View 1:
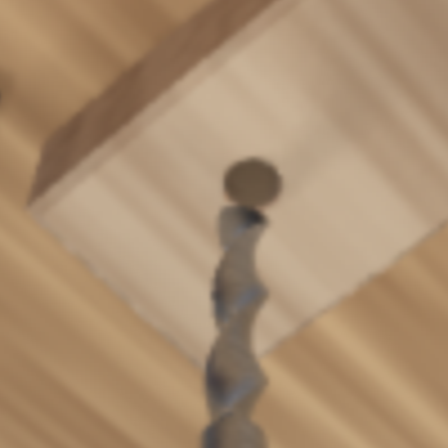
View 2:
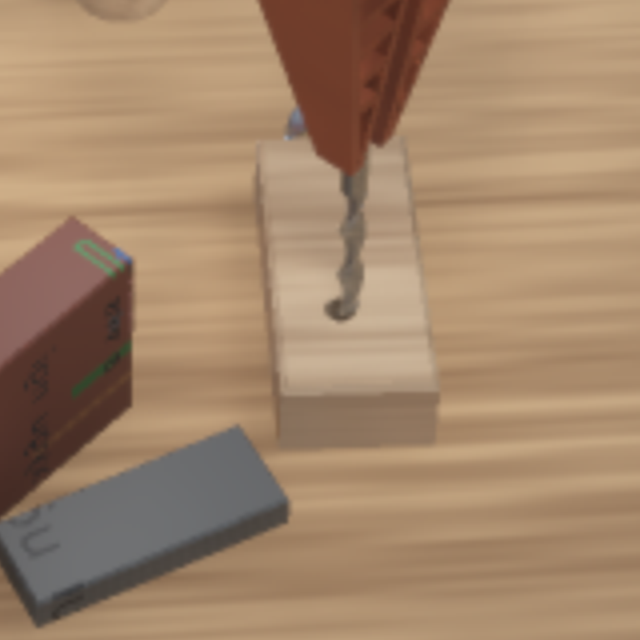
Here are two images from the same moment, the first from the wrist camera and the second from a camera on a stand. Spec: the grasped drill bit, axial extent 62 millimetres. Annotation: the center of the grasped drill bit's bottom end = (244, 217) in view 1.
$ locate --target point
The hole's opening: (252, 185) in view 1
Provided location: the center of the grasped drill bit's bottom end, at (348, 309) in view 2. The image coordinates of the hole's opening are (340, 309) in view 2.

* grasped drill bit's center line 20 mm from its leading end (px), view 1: (239, 333)
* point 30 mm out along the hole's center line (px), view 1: (259, 365)
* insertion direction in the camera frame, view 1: [0.00, -0.55, 0.84]
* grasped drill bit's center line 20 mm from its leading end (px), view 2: (351, 240)
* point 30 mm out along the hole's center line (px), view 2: (348, 201)
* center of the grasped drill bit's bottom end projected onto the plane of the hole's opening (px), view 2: (347, 317)
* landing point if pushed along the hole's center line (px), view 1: (244, 205)
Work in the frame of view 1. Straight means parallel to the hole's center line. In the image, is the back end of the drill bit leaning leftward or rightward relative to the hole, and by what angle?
Leftward, 2.1°
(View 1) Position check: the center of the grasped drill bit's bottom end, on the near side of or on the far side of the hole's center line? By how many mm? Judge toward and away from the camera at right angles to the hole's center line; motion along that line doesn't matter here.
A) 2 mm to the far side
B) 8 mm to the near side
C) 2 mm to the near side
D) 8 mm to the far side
A
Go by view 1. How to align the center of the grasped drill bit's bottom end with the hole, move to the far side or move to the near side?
near side
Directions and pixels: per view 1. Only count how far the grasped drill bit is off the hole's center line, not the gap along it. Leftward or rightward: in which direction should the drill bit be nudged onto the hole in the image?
Rightward
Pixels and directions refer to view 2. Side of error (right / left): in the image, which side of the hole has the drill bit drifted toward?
Right
